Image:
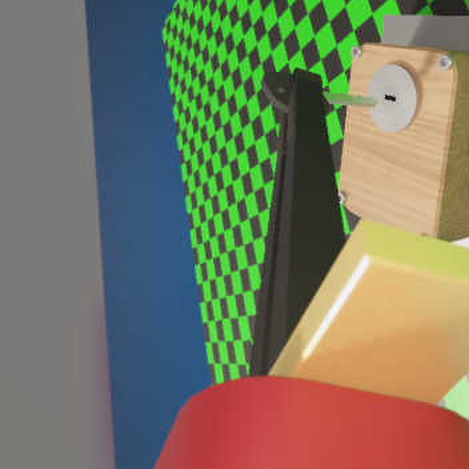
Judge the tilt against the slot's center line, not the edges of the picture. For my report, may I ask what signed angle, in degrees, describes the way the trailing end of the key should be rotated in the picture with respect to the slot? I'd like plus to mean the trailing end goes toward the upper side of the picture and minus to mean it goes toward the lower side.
-4°
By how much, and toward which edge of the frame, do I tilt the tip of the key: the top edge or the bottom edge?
4° toward the top edge
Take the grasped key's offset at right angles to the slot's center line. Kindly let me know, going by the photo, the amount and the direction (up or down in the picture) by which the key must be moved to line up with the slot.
Up, 1.7 mm
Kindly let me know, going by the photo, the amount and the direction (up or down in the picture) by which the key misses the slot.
Down, 1.7 mm
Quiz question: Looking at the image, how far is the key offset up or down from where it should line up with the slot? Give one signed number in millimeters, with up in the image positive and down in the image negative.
-1.7 mm
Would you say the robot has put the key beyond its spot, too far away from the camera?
No
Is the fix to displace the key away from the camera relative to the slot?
Yes
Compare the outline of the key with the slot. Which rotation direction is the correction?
Counterclockwise
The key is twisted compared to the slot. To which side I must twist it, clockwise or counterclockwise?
Counterclockwise
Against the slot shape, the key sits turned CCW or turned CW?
CW
